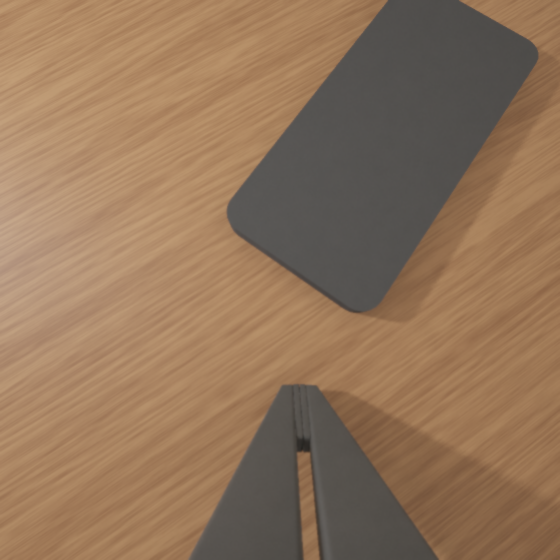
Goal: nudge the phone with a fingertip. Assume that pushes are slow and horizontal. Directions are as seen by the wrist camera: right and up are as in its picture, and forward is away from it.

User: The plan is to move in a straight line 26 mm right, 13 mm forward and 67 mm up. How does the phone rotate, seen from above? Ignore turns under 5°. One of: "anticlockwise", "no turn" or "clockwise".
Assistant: no turn
